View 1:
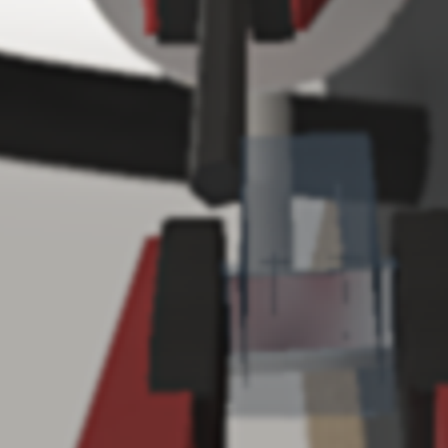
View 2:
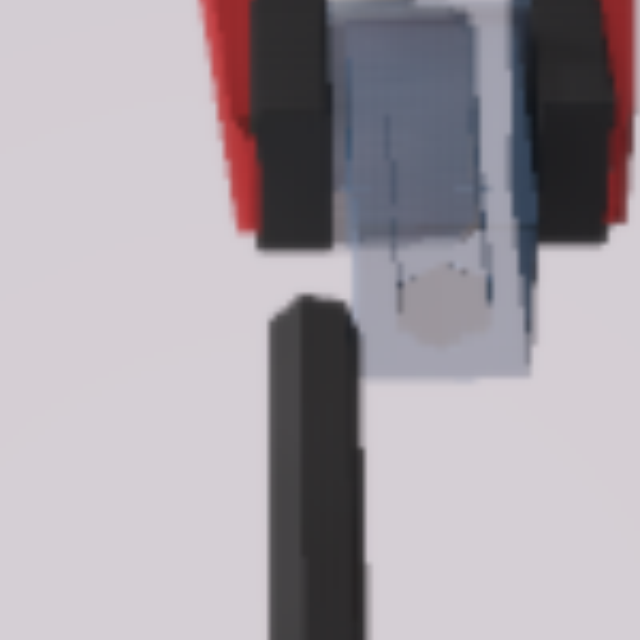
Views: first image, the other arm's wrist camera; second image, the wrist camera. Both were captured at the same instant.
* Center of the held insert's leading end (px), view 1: (218, 185)
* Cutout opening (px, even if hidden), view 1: (307, 192)
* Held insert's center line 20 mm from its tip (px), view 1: (220, 103)
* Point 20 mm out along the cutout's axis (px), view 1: (304, 112)
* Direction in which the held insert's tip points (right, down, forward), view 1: [0.01, 0.54, -0.84]
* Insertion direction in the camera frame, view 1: [0.00, 0.52, -0.86]
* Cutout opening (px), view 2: (445, 307)
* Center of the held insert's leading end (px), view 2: (315, 327)
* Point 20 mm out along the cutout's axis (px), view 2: (458, 473)
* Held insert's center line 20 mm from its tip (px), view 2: (317, 499)
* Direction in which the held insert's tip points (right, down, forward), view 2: [0.00, -0.75, 0.67]
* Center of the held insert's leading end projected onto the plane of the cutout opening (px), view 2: (314, 313)
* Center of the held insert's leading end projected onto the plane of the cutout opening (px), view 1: (217, 192)
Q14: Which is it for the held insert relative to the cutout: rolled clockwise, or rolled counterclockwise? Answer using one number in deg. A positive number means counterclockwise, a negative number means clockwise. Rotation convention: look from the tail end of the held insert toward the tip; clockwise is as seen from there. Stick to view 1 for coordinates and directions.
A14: +17.0
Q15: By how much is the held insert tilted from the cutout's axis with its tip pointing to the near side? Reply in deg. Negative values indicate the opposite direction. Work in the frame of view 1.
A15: -1.1
